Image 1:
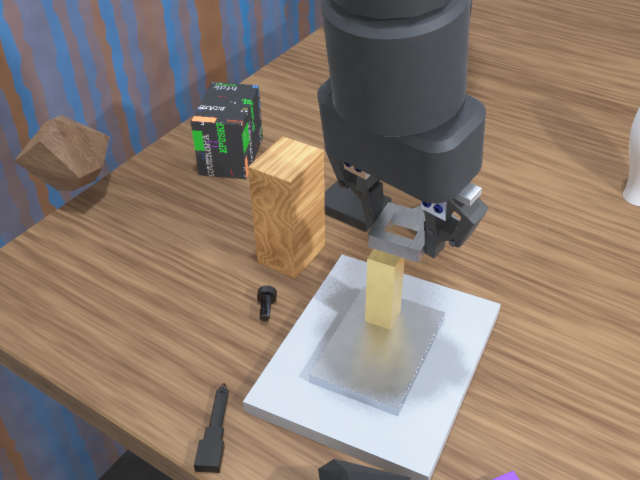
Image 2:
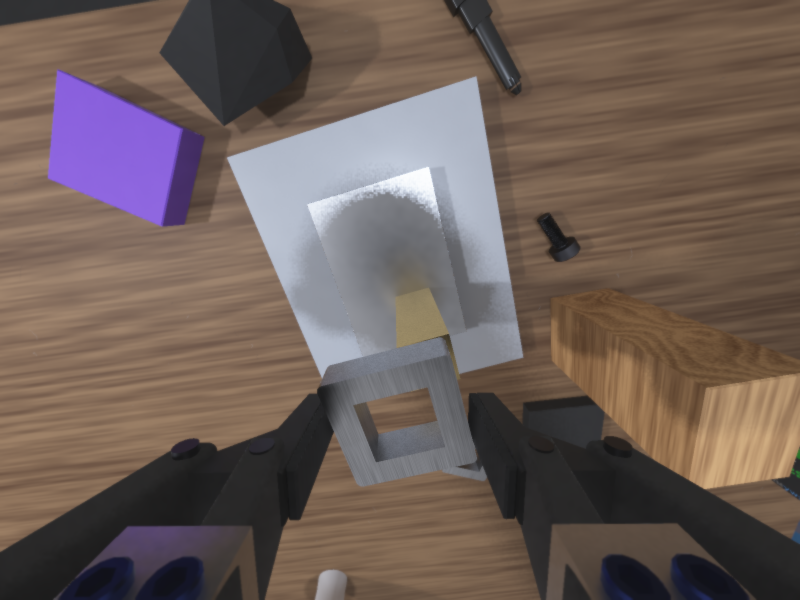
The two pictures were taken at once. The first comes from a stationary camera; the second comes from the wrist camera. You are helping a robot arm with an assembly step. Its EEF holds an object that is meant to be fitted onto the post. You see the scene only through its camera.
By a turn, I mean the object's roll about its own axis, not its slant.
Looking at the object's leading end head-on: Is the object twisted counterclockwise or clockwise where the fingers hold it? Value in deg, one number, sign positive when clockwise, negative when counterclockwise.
+15

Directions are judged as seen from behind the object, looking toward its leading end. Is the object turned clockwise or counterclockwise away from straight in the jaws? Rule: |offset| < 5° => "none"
Counterclockwise

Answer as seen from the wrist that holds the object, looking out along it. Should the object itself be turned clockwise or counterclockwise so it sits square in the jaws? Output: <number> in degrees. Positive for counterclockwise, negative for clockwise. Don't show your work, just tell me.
-15

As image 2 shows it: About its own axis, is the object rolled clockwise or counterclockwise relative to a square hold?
Counterclockwise
